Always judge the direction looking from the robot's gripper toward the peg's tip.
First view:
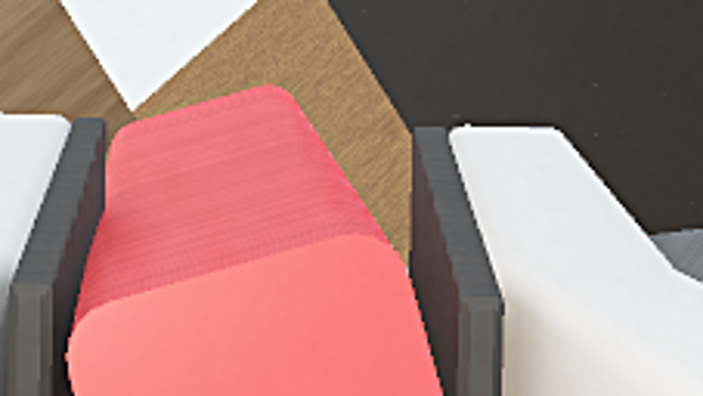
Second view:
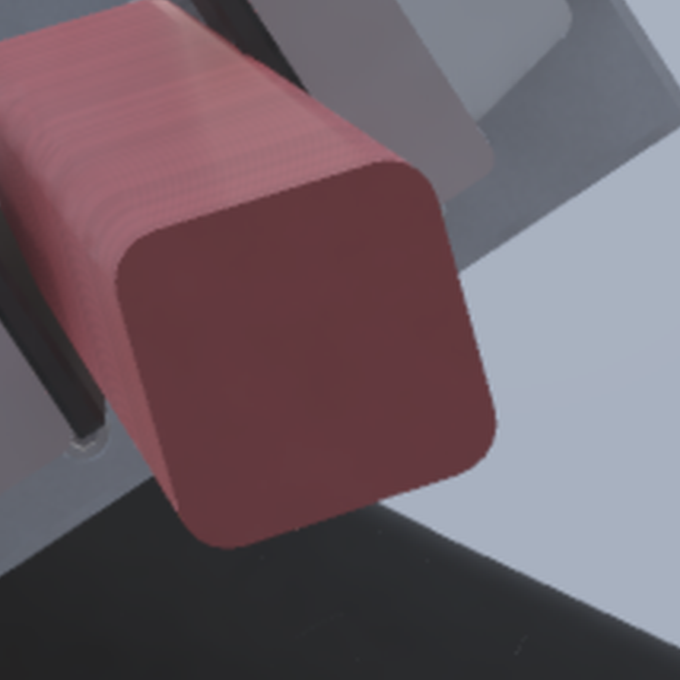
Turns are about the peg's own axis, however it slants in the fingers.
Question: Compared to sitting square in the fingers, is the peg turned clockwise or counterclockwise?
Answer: counterclockwise

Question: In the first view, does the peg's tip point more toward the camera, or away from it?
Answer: away

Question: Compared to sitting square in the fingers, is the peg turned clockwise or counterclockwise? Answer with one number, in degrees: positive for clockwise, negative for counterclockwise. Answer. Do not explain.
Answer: -17.0
